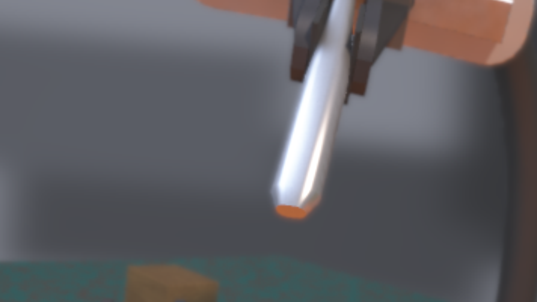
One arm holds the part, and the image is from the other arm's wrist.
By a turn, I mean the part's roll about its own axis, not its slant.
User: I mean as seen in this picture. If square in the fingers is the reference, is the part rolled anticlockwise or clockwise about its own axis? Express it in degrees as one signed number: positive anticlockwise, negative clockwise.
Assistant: 12.8
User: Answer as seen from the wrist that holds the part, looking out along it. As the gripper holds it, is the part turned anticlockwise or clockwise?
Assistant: clockwise
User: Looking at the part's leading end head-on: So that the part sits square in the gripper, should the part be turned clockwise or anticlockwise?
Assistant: clockwise
